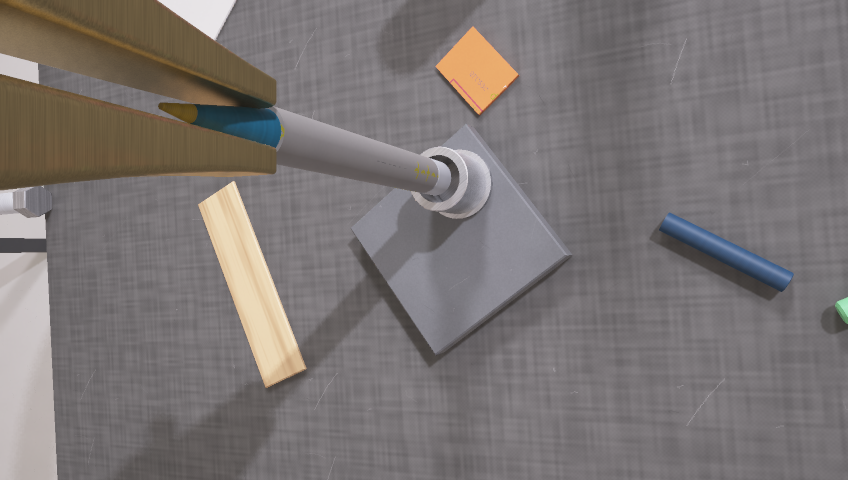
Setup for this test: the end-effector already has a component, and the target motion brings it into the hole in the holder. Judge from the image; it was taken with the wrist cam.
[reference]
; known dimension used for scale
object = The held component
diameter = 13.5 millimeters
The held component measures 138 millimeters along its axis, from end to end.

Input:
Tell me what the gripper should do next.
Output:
It's lined up and straight, so guide it straight in.
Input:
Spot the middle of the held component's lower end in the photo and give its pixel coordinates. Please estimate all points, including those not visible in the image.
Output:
(436, 178)
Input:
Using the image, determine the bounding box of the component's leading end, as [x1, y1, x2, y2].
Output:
[423, 164, 449, 193]
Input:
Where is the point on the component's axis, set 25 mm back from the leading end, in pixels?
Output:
(409, 171)
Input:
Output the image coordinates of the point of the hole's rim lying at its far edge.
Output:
(416, 173)
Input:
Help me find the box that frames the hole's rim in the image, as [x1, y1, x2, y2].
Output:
[415, 155, 459, 202]
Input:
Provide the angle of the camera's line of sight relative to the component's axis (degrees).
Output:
23.6
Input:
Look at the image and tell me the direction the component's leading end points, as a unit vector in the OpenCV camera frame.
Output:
[0.41, 0.00, 0.91]
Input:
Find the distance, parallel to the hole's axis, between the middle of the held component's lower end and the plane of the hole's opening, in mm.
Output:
1.2 mm
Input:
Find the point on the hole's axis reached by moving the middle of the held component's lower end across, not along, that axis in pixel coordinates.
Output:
(436, 178)
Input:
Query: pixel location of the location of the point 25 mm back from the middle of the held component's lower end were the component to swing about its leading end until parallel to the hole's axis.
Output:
(408, 171)
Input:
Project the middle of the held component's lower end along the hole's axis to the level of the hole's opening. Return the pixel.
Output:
(437, 178)
